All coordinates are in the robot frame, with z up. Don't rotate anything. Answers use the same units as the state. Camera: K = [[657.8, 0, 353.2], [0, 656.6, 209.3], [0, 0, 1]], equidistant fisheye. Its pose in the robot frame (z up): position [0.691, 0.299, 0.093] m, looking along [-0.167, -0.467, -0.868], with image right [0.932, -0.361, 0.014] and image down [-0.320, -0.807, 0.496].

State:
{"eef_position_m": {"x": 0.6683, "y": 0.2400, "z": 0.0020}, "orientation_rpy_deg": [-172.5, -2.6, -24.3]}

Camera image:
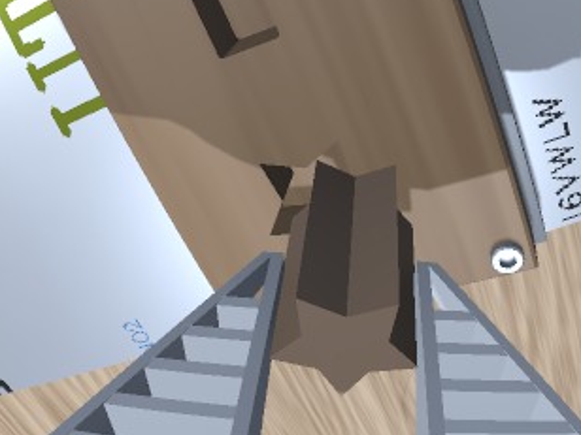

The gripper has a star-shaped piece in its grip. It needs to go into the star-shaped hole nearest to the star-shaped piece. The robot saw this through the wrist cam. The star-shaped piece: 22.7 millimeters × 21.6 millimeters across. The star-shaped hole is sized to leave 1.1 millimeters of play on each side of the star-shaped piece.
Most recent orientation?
[-172.5, -2.6, -24.3]
